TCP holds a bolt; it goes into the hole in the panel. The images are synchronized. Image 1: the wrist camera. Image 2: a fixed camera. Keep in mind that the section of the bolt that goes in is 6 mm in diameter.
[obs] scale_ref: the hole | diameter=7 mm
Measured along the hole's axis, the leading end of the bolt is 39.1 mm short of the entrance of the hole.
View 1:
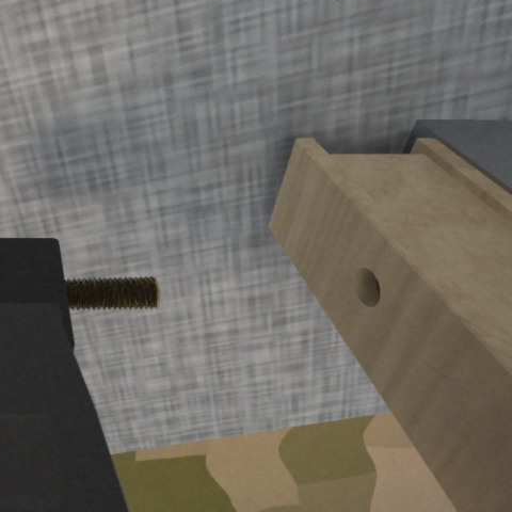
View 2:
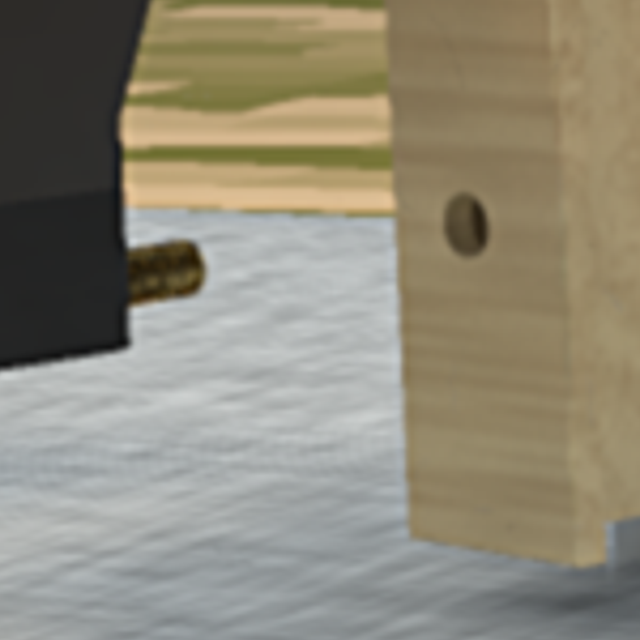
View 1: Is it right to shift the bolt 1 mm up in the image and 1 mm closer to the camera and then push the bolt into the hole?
No. Tilt the bolt's rear end 2° closer to the camera, pivoting on its tip. Then make that move, and guide it straight in.
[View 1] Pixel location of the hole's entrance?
(367, 287)
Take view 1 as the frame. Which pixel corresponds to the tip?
(155, 292)
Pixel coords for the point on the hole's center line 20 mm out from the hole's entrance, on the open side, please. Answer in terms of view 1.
(259, 287)
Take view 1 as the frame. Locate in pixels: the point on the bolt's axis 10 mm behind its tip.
(101, 293)
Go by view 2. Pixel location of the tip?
(188, 267)
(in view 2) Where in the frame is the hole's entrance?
(465, 225)
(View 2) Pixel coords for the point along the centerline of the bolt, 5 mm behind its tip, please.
(151, 274)
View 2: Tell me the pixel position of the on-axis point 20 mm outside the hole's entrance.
(323, 247)
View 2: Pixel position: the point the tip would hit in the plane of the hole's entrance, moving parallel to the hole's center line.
(472, 223)
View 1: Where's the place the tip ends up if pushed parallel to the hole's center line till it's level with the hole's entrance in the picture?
(365, 292)
